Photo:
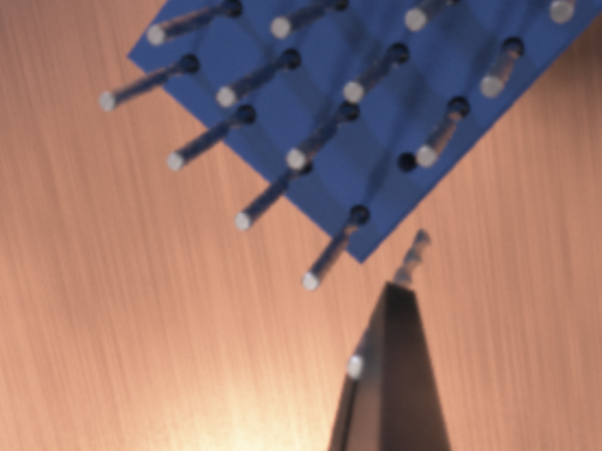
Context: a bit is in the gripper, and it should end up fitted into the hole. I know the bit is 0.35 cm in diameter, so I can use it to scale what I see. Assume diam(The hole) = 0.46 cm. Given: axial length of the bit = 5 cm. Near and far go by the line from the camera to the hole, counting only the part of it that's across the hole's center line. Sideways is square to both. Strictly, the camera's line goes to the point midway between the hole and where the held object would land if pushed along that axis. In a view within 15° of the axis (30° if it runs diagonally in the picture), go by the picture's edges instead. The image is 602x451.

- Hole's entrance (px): [407, 162]
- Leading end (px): [425, 236]
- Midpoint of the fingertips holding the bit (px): [379, 327]
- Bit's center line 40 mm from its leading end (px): [374, 337]
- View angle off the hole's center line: 21°
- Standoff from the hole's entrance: 3.17 cm
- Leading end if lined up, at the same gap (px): [373, 212]
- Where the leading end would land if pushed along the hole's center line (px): [452, 183]

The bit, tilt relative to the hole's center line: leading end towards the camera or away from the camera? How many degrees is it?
0°
